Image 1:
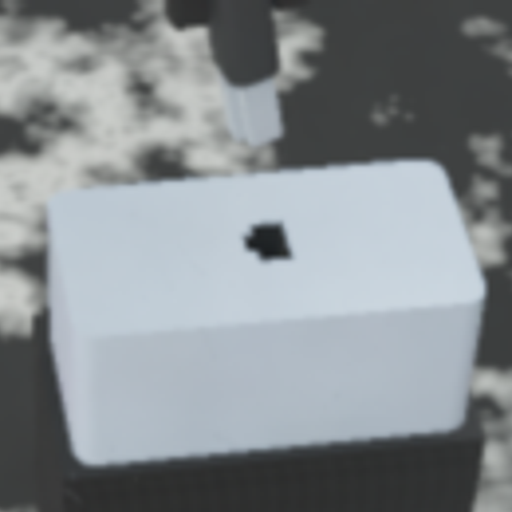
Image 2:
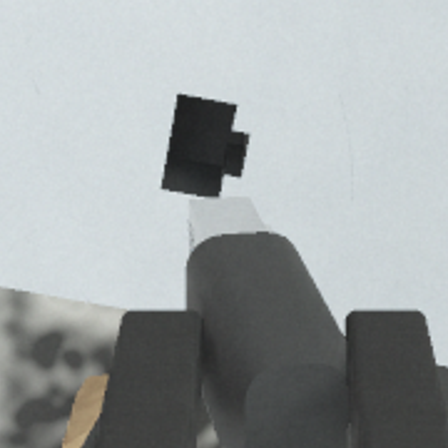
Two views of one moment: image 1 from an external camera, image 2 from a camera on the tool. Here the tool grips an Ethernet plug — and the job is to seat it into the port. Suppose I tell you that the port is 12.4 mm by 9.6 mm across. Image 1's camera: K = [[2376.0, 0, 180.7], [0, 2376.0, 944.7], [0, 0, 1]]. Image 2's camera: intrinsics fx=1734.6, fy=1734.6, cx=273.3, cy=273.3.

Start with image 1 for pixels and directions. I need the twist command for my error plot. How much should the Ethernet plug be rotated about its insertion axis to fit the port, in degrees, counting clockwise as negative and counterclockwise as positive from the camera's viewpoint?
-11°
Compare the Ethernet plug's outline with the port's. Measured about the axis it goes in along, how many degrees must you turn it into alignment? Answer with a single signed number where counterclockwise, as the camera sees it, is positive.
-11 degrees
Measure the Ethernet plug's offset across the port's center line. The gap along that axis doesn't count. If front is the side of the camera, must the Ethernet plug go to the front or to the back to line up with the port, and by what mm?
To the front, 2.1 mm.
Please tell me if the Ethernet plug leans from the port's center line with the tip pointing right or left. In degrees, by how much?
right, 11°
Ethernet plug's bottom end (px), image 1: x=257, y=126
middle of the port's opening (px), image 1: x=271, y=241
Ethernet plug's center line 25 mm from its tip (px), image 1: x=239, y=20
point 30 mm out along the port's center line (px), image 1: x=279, y=121
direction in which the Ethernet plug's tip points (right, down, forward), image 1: [0.17, 0.55, 0.82]
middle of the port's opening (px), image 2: x=198, y=147
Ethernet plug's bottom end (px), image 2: x=218, y=247
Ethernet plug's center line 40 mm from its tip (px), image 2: x=291, y=413
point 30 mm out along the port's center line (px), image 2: x=187, y=223
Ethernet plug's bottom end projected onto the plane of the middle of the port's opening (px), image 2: x=225, y=176
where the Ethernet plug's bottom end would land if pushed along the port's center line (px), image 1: x=250, y=233
